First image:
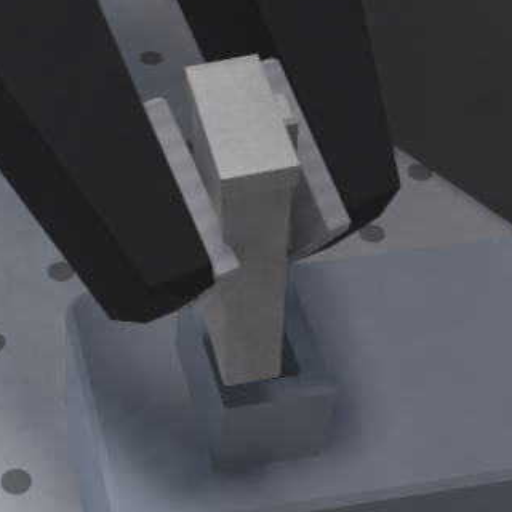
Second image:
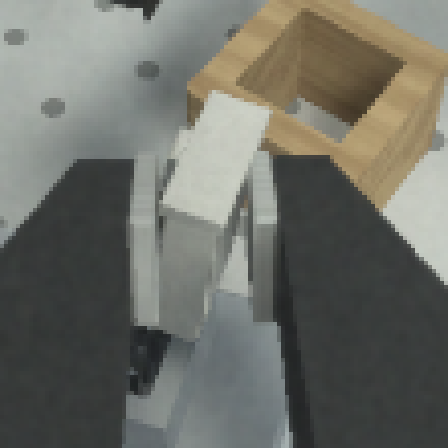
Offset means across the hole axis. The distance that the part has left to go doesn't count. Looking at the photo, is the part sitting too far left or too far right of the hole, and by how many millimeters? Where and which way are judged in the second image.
Too far right, 5.7 mm

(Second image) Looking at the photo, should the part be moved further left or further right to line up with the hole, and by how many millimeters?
Further left, 5.7 mm

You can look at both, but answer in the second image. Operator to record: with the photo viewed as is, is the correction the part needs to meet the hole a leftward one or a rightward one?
Leftward

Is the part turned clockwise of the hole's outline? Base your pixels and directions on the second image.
Yes.

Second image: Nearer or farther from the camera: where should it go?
nearer

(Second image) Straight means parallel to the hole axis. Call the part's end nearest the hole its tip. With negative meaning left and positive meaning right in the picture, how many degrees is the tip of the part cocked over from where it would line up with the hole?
-6°

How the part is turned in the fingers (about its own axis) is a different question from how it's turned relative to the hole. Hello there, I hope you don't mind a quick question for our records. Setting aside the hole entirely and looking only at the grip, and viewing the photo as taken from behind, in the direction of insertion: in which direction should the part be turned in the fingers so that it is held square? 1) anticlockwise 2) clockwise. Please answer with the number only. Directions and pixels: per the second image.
1

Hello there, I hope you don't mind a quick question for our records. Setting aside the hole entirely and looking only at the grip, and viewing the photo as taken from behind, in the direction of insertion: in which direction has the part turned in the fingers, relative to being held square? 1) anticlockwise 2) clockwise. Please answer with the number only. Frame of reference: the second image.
2

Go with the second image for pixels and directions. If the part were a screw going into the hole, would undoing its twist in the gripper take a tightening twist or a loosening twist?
It would take a loosening twist of 20 degrees.

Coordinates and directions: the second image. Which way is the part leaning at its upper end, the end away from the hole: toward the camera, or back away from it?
Toward the camera

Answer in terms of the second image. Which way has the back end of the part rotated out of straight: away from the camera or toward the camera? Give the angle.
Toward the camera, 2°

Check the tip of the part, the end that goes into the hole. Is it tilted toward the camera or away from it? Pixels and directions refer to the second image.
Away from it
